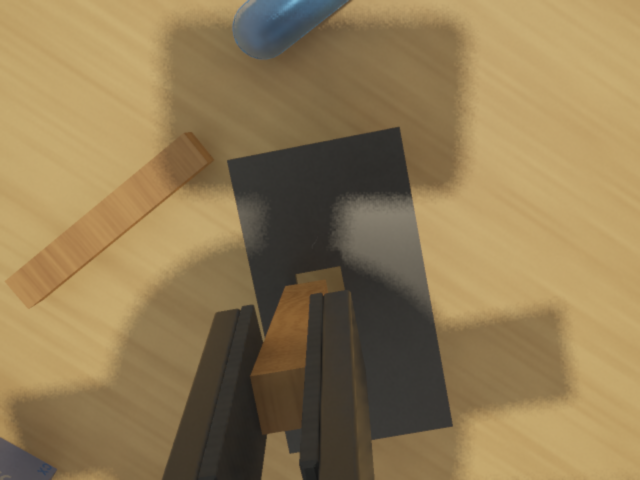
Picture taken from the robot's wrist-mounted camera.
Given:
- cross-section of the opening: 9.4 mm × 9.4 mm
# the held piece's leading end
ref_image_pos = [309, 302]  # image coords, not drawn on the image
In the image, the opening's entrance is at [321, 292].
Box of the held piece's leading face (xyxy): [285, 279, 333, 325]
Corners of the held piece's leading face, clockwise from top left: [285, 286], [325, 279], [333, 318], [293, 325]
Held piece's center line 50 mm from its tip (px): [288, 391]
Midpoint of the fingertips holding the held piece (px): [291, 340]
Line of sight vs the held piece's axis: 14.3°
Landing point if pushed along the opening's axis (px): [309, 299]
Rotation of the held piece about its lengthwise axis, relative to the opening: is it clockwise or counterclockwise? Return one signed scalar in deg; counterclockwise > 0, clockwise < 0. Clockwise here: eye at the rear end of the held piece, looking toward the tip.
-0.5
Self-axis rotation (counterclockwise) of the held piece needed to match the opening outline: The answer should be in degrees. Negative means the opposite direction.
0.5
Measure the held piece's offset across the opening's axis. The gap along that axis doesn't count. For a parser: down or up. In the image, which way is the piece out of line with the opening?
down
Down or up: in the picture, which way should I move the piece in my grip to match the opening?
up
